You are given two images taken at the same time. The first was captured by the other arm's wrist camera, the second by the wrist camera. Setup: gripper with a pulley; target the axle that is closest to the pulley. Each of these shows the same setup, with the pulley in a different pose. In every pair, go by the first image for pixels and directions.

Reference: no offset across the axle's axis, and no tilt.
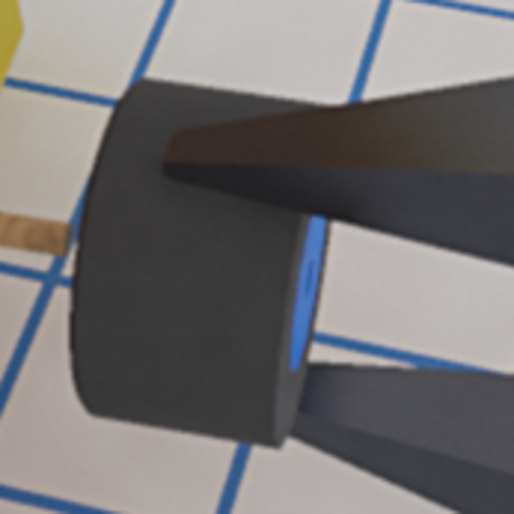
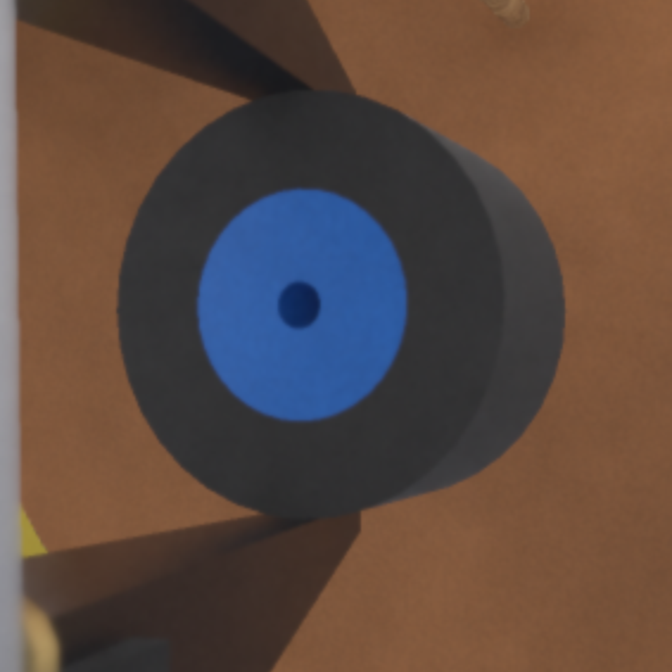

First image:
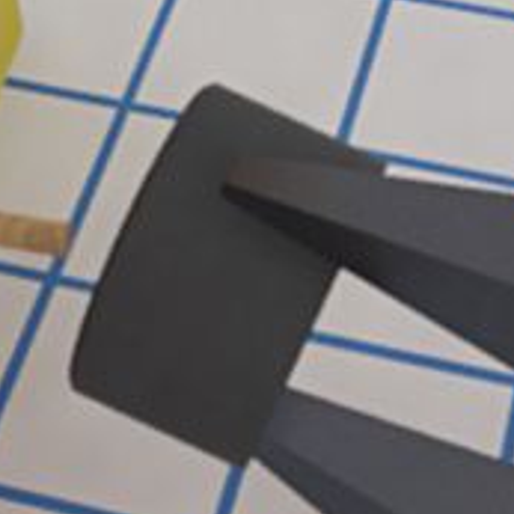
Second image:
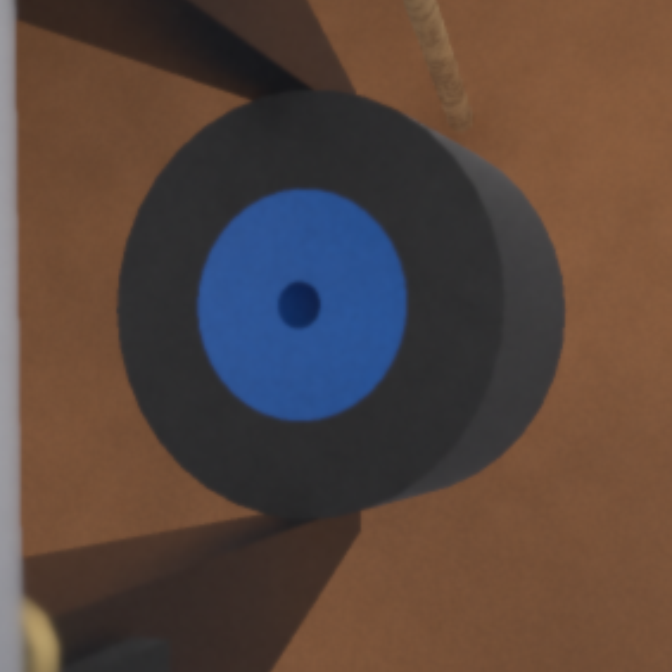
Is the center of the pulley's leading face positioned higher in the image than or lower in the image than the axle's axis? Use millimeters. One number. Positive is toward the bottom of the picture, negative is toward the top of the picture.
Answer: -2
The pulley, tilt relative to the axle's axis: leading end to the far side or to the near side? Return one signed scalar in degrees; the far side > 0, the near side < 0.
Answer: -4.9
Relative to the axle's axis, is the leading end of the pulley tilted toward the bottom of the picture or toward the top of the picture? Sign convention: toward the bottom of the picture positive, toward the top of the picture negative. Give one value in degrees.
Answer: -15.8
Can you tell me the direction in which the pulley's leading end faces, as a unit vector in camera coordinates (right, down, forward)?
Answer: [-0.91, -0.42, 0.02]
